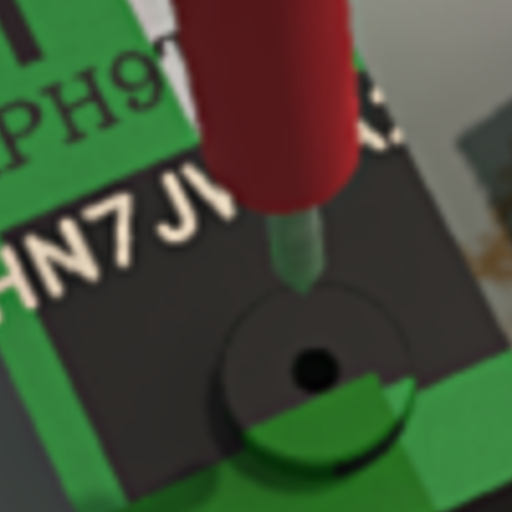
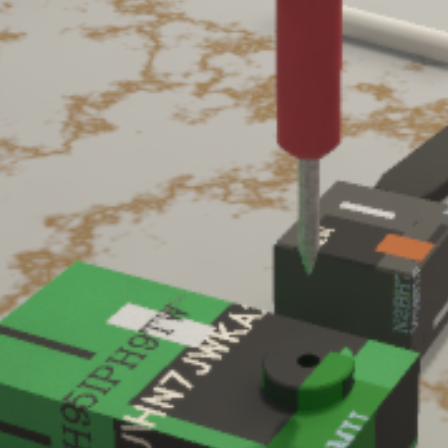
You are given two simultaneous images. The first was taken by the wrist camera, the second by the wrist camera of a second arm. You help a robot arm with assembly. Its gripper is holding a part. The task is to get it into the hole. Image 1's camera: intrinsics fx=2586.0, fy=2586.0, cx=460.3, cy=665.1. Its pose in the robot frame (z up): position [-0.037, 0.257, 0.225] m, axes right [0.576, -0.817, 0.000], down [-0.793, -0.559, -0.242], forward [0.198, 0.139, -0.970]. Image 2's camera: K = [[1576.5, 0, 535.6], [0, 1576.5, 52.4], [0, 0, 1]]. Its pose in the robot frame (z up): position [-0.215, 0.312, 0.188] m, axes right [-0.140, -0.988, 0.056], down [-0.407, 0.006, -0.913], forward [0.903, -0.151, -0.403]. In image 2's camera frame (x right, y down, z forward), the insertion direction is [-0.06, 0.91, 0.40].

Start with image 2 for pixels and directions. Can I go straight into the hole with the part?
Yes. It's lined up and straight, so slide it straight in.
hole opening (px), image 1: (315, 370)
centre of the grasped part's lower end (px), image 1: (303, 289)
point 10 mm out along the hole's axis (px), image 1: (308, 325)
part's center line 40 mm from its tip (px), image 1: (265, 36)
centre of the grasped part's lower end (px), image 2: (308, 274)
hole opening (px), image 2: (308, 360)
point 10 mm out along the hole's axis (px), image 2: (308, 312)
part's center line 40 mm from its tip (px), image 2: (308, 59)
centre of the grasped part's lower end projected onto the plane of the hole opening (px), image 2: (309, 361)
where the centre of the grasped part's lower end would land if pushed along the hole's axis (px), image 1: (315, 372)
